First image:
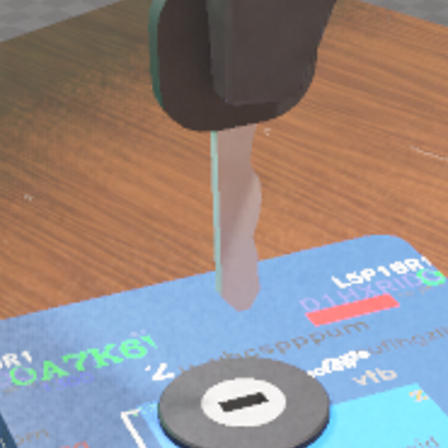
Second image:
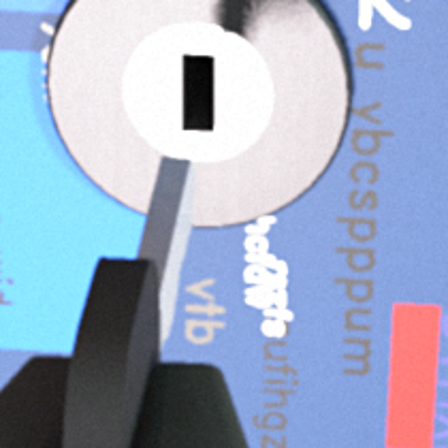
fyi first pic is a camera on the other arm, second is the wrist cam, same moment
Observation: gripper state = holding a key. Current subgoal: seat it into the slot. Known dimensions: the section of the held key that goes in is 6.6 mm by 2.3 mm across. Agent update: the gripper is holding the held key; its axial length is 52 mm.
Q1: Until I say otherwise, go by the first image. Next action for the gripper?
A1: It's lined up and straight, so push it straight in.
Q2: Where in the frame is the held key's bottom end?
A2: (240, 306)
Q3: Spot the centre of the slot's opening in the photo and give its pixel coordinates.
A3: (243, 402)
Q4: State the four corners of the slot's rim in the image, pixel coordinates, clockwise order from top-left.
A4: (217, 402), (261, 391), (269, 402), (224, 413)
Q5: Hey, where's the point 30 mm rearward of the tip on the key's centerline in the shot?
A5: (235, 116)
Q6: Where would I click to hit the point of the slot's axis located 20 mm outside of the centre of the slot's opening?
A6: (240, 288)
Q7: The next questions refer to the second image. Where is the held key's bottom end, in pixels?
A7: (180, 178)
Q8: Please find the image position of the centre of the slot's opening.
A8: (198, 93)
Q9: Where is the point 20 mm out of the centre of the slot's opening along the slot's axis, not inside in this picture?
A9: (173, 195)
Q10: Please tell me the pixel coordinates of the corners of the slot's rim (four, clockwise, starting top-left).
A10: (180, 51), (216, 53), (216, 133), (180, 131)
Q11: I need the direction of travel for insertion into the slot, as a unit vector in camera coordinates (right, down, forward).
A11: [0.00, -0.53, 0.85]
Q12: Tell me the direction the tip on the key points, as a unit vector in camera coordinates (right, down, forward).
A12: [0.00, -0.53, 0.85]
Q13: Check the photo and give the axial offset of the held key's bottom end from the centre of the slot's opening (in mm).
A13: 16.8 mm
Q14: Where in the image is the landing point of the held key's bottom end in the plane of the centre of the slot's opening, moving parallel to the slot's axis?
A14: (200, 93)
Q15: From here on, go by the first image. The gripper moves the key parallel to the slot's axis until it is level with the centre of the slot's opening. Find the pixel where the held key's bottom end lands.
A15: (243, 401)
